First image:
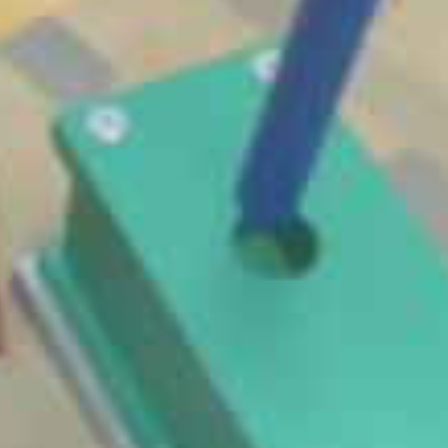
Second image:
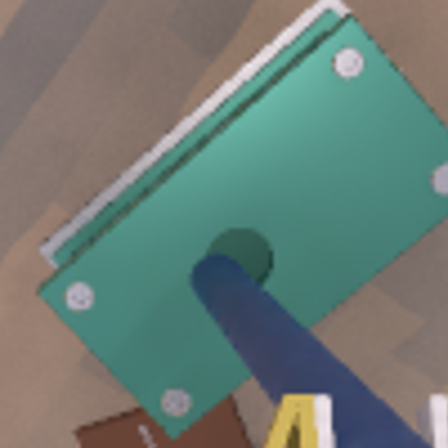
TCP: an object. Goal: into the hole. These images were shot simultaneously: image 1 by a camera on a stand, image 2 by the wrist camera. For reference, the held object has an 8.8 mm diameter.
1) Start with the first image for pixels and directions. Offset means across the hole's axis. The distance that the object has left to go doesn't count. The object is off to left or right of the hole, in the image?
Left
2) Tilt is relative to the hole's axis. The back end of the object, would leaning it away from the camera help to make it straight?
Yes
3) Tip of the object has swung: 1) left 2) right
1
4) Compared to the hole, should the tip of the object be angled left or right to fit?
Right.
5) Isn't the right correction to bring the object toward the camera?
Yes
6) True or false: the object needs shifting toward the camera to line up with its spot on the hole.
True
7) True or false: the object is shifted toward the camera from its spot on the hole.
False
